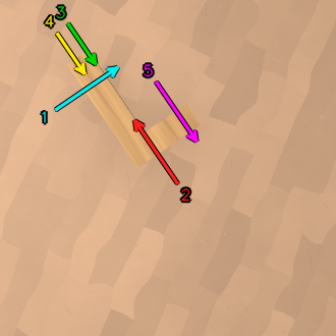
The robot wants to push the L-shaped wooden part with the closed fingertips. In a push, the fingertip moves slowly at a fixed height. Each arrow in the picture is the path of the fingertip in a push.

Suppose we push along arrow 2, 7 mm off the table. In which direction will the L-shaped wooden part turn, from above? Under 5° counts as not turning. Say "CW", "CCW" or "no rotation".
no rotation
